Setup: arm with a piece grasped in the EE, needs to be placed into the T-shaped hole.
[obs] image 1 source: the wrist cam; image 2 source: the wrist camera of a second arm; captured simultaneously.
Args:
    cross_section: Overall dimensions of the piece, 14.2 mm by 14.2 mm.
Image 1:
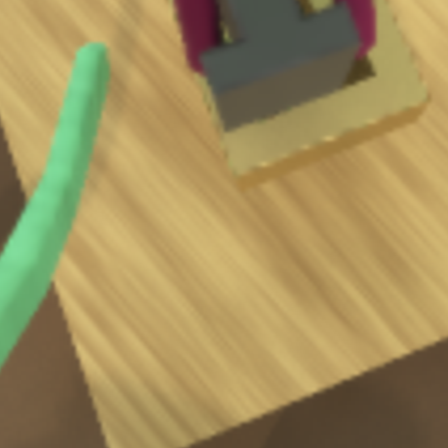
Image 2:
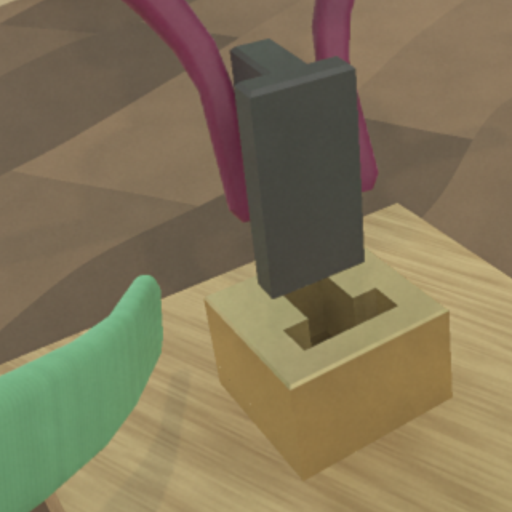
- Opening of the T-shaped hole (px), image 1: [293, 40]
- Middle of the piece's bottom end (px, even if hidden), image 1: [261, 55]
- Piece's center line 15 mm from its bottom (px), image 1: [261, 29]
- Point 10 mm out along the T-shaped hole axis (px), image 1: [293, 20]
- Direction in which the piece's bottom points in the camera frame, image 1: [-0.01, 0.20, 0.98]
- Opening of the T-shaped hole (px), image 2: [323, 302]
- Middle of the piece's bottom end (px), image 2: [294, 258]
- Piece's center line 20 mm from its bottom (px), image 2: [282, 131]
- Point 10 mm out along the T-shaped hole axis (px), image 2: [317, 246]
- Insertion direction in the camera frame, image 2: [0.04, 0.88, 0.48]
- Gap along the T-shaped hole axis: 11.6 mm
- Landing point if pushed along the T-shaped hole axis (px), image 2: [303, 324]
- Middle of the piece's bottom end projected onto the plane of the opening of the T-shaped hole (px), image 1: [264, 75]
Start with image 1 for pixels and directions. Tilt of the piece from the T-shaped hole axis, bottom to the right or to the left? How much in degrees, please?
2° left
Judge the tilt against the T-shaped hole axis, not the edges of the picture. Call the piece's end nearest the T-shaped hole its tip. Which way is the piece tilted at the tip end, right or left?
Left
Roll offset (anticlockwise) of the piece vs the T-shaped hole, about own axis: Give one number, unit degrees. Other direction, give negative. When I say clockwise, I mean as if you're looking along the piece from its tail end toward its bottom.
-1
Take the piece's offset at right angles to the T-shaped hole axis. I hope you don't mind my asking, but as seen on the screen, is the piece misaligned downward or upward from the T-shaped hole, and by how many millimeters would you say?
Downward, 4.5 mm
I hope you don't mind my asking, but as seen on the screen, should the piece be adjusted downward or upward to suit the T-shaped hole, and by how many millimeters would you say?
Upward, 4.5 mm
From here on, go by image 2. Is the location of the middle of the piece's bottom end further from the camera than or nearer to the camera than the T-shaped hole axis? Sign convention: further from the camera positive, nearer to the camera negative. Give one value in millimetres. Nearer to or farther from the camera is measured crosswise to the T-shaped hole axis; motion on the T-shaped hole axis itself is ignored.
-4.8
